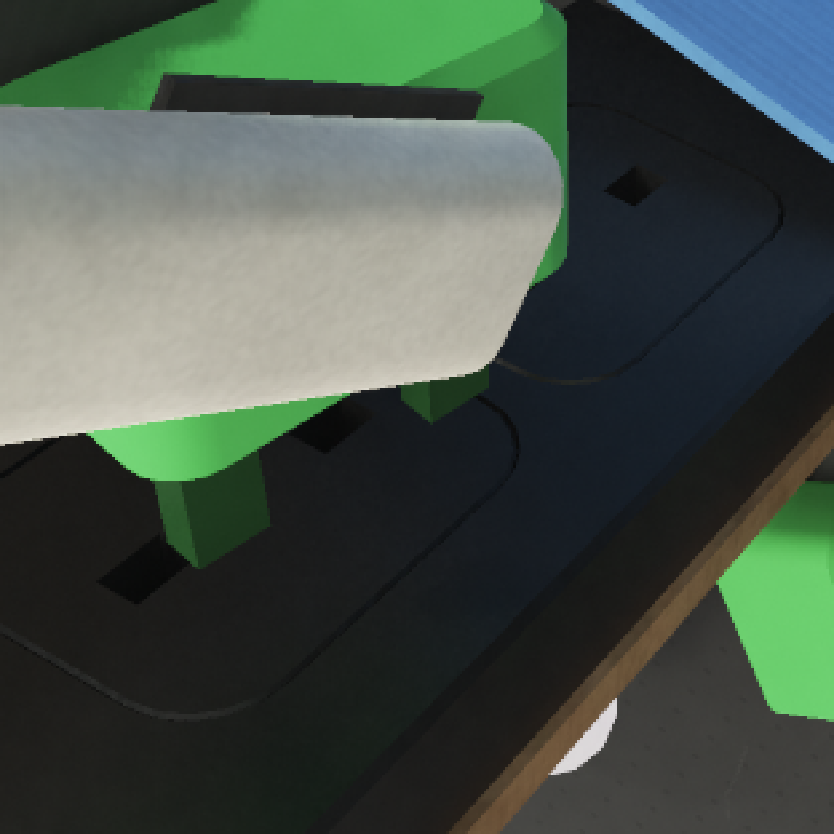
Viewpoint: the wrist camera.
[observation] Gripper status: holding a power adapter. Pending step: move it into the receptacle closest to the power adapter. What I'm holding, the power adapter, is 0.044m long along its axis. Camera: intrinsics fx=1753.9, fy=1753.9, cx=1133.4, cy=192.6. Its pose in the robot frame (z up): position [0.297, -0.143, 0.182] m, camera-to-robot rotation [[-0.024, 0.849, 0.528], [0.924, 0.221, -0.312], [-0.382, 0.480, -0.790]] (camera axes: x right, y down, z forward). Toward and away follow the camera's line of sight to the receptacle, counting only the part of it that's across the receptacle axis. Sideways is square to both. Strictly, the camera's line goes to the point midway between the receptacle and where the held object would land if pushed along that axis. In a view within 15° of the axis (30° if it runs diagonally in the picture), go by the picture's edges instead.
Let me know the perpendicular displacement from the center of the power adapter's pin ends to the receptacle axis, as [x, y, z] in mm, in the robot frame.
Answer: [-3.3, -13.5, -2.9]
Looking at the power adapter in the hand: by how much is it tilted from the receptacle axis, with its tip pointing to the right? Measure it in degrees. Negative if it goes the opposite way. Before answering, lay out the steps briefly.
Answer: Tip at (339, 463)
30 mm back along its center line: (306, 200)
If it were straight, that would be at (329, 193)
The difference has a component of 23.8 px to the left
At about 14.63 px/mm, that's 23.8 / 14.63 = 1.6 mm
Its rear end leans asin(1.6 / 30) = 3° that way, so its tip points to the right
So: 3
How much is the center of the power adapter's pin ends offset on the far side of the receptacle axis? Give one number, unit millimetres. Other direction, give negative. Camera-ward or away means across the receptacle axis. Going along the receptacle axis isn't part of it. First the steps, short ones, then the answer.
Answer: Tip at (339, 463), receptacle at (245, 492)
Gap along the axis ≈ 15.5 mm
Pushed straight in, it lands at (343, 580)
Its miss has a component of 99.6 px nearer to the camera
Scale that way ≈ 8.31 px/mm
Offset = 99.6 / 8.31 = 12.0 mm
So: -12.0
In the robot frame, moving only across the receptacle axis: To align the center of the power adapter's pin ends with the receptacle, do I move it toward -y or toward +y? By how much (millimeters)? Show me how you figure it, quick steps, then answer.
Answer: Move to the right ≈ -7.6 mm, along [0.16, 0.68, -0.72]
Move further from the camera ≈ 12.0 mm, along [-0.17, -0.70, -0.70]
y: -7.6 × 0.68 + 12.0 × -0.7 = -13.6 mm
So: 13.6 mm -y
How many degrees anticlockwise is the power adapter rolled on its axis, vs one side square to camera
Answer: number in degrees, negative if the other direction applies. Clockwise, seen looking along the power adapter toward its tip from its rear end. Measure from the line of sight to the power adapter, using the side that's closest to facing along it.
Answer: 32
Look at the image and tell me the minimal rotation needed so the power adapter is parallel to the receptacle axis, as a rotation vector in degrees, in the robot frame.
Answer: [-1, -3, -1]
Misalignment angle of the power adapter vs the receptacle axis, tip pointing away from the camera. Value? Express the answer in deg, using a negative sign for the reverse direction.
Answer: 1
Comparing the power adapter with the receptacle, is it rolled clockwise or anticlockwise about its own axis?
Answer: clockwise
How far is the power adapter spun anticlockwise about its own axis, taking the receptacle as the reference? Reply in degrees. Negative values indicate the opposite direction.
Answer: -11
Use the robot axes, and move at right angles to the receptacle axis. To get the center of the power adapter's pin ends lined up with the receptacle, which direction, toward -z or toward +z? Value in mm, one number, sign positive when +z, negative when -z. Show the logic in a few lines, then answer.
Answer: Move to the right ≈ -7.6 mm, along [0.16, 0.68, -0.72]
Move further from the camera ≈ 12.0 mm, along [-0.17, -0.70, -0.70]
z: -7.6 × -0.72 + 12.0 × -0.7 = -2.9 mm
So: -2.9
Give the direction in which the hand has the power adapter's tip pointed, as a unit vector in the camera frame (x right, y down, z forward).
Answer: [-0.20, 0.75, 0.63]
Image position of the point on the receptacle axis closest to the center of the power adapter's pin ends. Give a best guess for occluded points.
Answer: (236, 374)
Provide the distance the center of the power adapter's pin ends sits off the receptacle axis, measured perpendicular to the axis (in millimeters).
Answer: 14.2
